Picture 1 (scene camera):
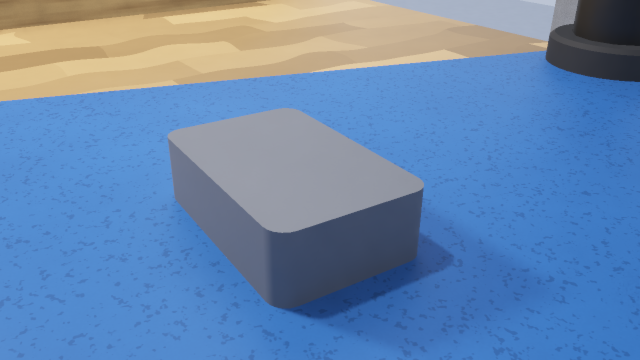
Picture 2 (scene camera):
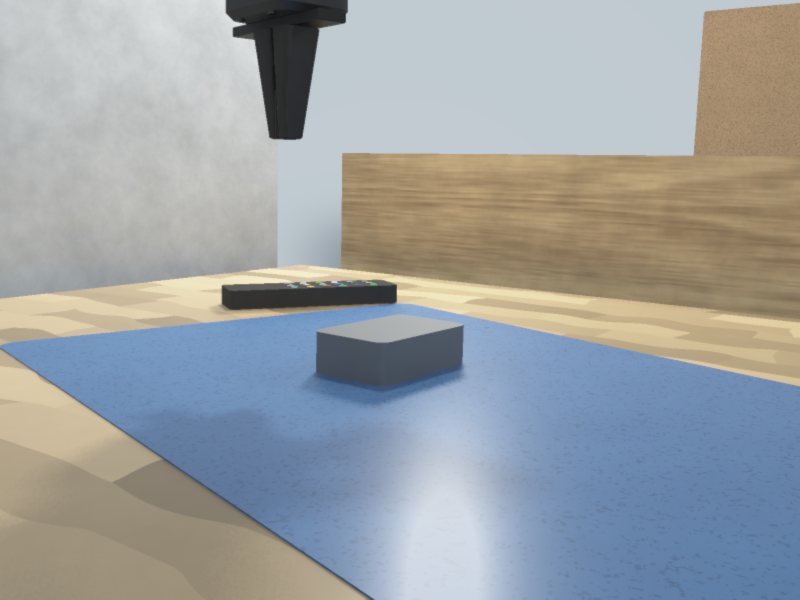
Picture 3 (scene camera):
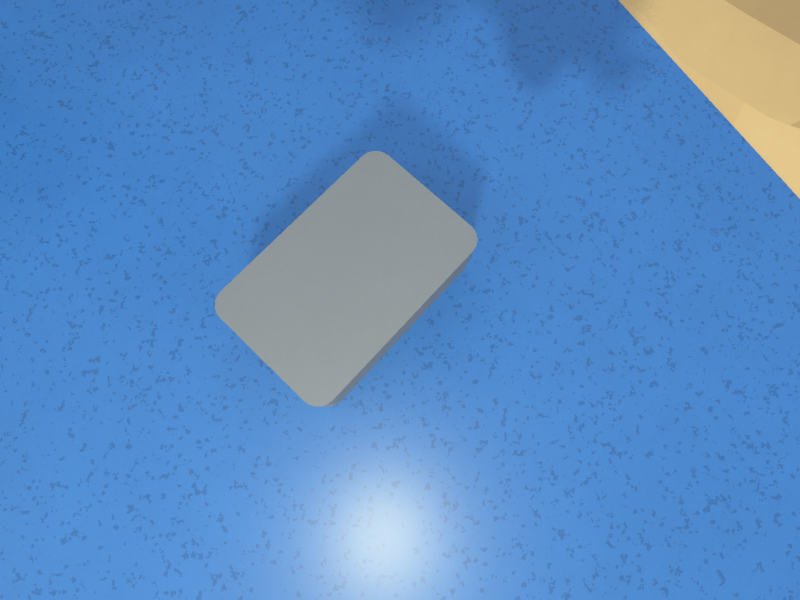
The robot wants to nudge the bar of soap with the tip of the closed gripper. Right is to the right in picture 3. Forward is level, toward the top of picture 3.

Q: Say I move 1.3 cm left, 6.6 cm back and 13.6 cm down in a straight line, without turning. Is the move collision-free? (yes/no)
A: yes
